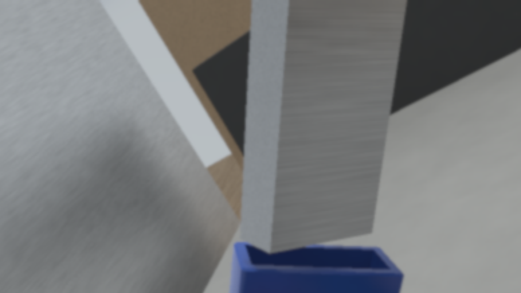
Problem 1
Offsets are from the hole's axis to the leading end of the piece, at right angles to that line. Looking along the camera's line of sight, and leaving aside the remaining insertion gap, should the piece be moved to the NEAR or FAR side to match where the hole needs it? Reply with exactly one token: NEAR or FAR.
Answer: FAR
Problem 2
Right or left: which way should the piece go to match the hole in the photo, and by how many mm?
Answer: Right, 1.9 mm
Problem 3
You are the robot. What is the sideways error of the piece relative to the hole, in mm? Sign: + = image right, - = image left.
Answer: -1.9 mm
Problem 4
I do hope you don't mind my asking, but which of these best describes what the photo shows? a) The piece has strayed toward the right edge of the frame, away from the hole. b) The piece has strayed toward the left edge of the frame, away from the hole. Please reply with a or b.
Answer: b
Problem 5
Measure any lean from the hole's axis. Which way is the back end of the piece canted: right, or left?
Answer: It's canted left.
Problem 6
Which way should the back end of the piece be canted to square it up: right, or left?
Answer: It should be canted right.
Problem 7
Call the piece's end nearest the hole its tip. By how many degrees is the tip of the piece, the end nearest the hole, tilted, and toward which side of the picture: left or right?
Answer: 2° to the right
